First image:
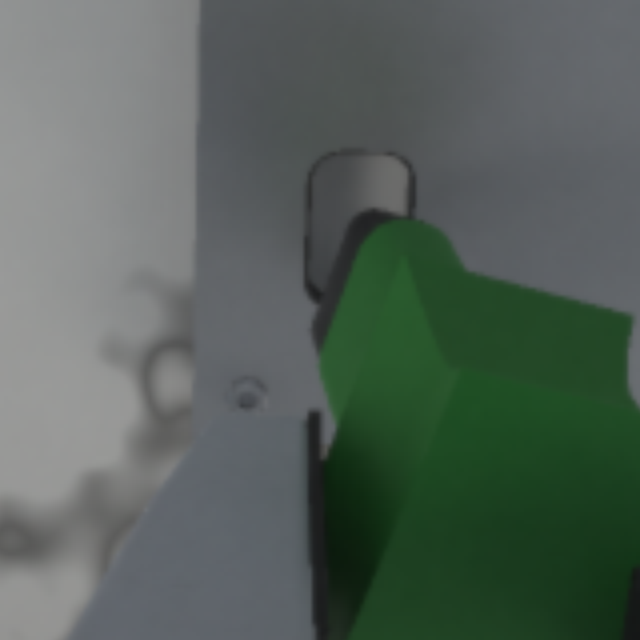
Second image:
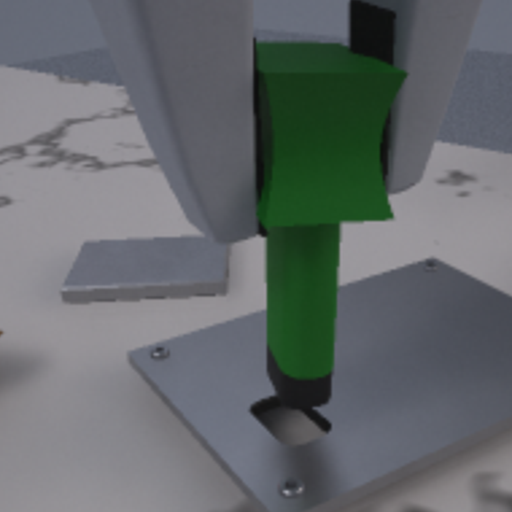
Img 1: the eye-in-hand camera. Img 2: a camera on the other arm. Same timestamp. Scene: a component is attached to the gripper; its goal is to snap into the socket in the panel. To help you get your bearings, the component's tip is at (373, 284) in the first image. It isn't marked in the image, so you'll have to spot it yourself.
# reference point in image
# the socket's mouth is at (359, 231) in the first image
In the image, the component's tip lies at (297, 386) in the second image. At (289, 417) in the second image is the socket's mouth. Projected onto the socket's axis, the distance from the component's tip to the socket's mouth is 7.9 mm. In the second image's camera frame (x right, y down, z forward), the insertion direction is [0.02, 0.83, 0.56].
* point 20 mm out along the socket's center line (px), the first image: (380, 313)
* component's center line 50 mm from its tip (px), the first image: (494, 560)
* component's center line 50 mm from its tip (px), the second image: (305, 90)
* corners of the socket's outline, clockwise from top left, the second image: (247, 406), (289, 390), (334, 429), (289, 447)
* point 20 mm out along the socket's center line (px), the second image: (284, 323)
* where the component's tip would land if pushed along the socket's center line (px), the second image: (299, 422)
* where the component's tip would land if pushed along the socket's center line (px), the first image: (365, 253)
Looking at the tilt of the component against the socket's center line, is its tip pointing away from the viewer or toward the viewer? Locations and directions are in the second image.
toward
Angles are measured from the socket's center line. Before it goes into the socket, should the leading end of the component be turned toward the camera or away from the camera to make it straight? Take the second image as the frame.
away
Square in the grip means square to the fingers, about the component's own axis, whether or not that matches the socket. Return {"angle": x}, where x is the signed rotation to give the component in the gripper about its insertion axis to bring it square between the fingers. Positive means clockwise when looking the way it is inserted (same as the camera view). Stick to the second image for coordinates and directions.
{"angle": -17}
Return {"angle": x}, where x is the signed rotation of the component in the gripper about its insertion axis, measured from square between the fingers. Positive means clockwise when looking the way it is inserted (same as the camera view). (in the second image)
{"angle": 17}
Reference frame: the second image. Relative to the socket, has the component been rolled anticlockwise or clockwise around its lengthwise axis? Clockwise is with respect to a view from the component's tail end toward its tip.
clockwise
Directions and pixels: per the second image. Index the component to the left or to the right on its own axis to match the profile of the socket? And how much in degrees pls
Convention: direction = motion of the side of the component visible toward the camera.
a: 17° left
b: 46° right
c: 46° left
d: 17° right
d
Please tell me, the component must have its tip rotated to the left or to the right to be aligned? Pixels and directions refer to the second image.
To the right.
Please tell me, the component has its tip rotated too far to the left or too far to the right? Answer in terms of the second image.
Too far to the left.
